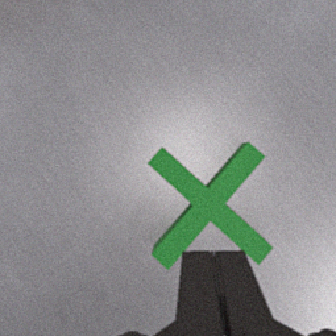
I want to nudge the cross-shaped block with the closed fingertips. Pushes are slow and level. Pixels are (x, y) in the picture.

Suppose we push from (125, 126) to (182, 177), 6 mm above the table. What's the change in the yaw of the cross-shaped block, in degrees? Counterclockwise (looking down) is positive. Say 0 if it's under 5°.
0
